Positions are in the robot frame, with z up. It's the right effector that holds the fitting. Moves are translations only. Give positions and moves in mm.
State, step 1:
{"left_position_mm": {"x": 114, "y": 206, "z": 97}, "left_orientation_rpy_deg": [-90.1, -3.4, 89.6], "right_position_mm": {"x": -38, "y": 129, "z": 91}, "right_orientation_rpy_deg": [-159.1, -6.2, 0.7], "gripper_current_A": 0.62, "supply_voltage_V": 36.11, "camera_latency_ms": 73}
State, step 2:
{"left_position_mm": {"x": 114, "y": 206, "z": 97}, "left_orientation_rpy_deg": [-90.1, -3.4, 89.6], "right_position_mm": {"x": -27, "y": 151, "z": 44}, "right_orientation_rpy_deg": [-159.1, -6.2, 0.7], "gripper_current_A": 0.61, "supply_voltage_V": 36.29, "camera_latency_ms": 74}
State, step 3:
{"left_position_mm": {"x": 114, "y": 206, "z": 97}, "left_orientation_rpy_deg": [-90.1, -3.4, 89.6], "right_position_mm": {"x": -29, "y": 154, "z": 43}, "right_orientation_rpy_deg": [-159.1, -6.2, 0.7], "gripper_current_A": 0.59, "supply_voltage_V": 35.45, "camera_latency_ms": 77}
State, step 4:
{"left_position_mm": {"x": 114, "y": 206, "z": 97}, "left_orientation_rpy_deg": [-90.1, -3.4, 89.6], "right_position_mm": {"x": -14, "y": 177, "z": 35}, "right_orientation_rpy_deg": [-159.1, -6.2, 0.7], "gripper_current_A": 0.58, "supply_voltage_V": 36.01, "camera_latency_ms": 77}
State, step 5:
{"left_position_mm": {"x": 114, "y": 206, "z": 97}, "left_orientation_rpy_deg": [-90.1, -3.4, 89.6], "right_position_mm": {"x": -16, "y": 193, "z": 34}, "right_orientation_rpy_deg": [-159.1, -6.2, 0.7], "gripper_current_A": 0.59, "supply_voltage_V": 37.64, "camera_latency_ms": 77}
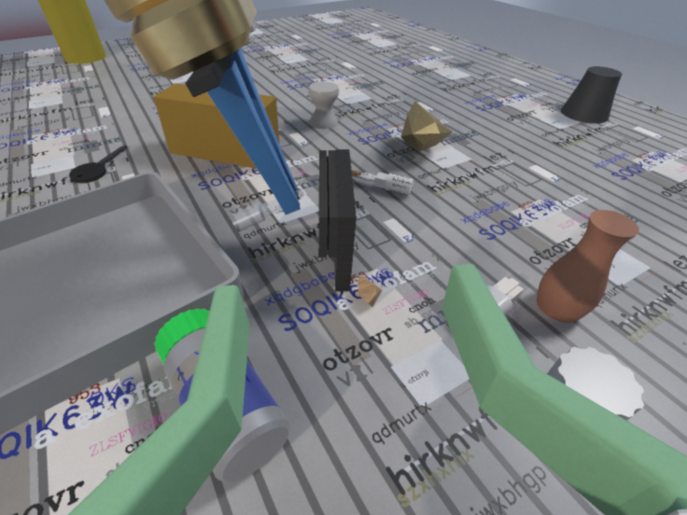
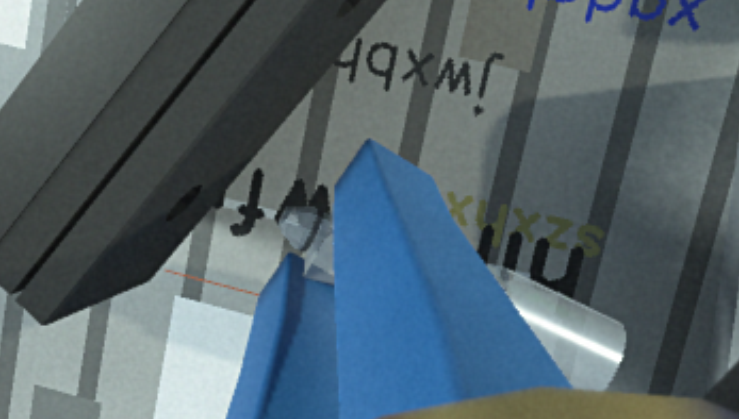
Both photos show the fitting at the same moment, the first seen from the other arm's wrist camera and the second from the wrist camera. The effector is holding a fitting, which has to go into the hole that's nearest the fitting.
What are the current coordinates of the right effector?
{"x": -16, "y": 193, "z": 34}
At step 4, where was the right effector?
{"x": -14, "y": 177, "z": 35}
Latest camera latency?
77 ms
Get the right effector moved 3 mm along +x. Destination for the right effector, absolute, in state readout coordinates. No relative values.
{"x": -13, "y": 193, "z": 34}
